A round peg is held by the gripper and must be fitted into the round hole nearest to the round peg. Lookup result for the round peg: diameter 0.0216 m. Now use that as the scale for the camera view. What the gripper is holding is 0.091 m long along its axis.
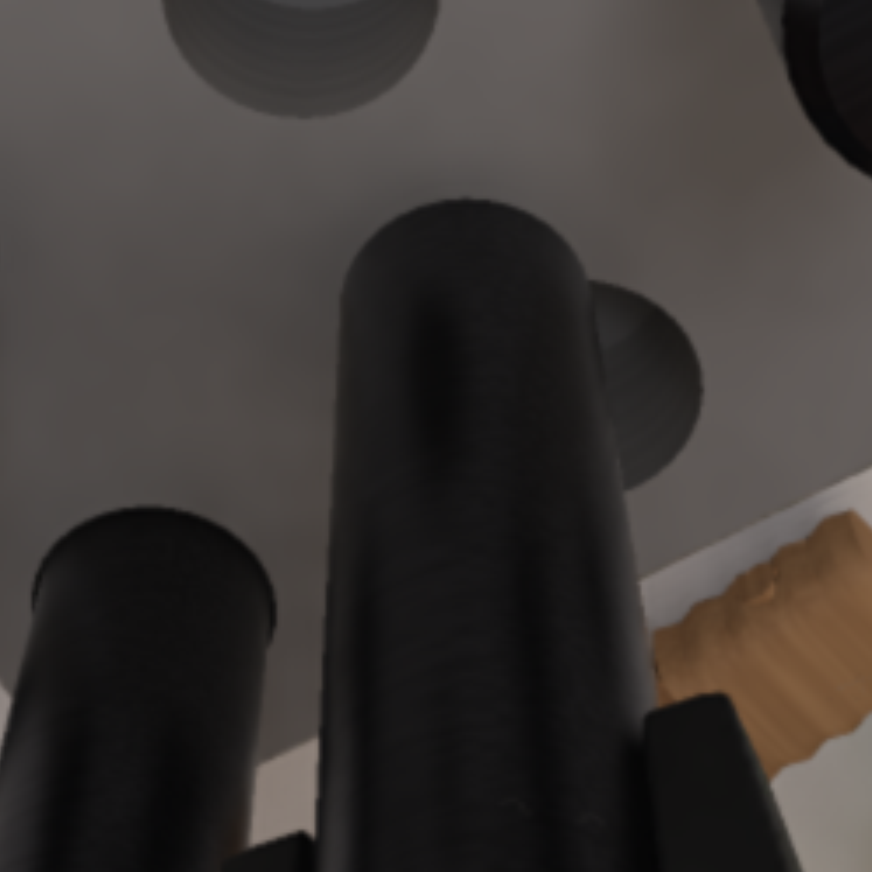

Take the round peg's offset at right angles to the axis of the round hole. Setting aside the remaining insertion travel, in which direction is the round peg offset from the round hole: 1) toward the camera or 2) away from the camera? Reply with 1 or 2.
1
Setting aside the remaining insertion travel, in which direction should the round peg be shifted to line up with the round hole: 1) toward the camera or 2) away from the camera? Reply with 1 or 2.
2
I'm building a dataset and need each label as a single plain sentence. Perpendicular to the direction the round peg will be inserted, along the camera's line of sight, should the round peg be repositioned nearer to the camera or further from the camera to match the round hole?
It should be repositioned further from the camera.
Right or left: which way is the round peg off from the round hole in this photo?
It's off to the left.
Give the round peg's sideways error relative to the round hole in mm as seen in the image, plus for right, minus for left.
-8.5 mm
